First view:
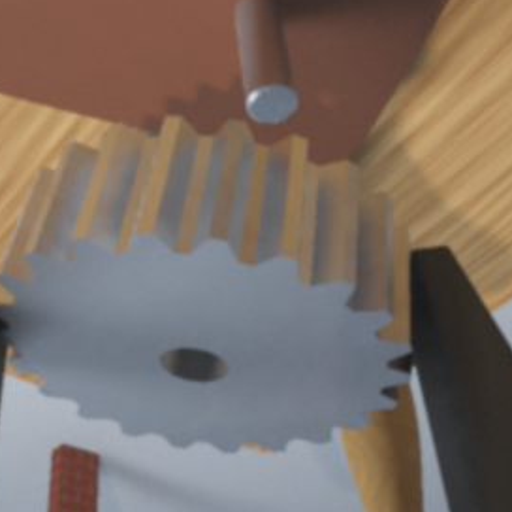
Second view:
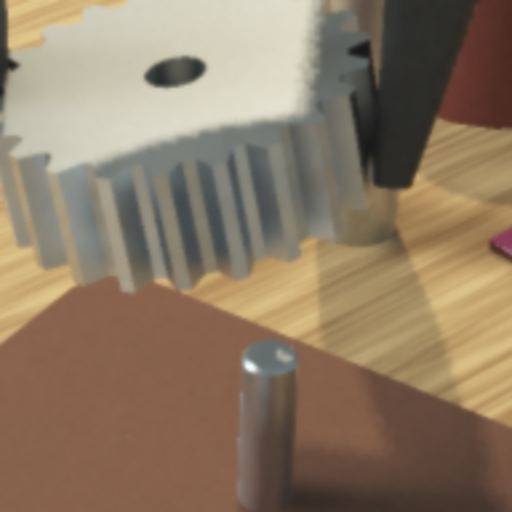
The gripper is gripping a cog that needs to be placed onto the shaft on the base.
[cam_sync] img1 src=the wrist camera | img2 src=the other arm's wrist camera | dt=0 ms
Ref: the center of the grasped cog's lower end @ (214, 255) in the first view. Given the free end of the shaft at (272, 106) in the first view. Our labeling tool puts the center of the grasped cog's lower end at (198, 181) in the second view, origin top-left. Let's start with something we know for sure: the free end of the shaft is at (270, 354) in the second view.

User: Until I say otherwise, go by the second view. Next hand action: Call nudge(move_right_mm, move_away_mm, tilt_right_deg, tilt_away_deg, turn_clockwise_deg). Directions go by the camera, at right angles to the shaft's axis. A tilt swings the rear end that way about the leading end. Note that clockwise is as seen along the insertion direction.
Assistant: nudge(10.5, -1.3, 11, -2, 0)
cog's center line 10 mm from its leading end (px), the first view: (203, 317)
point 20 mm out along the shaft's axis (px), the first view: (287, 202)
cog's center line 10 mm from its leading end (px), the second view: (185, 118)
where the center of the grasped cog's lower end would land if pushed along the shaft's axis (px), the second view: (195, 347)
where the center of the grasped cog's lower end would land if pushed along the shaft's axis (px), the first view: (204, 114)
